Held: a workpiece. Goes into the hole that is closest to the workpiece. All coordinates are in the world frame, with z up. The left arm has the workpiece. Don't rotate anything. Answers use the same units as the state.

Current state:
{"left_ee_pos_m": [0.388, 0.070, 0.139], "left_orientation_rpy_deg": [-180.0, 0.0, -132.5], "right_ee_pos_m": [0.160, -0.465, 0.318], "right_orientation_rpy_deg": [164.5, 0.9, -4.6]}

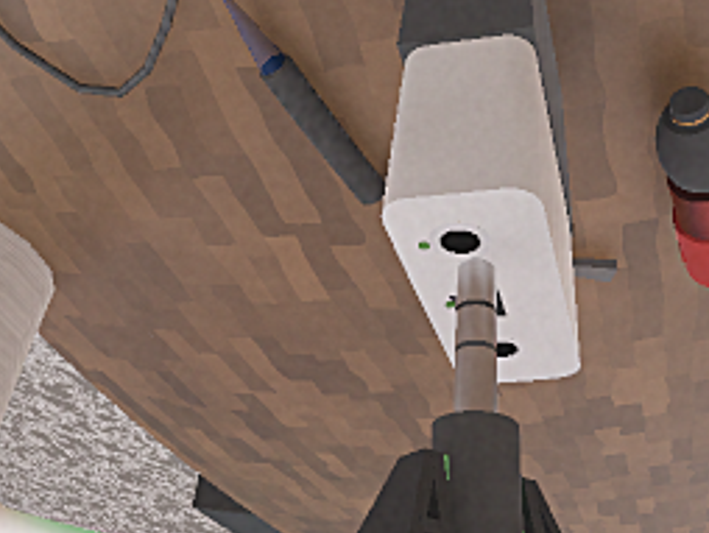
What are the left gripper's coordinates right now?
[0.388, 0.070, 0.139]
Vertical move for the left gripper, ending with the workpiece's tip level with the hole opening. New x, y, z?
[0.388, 0.070, 0.134]
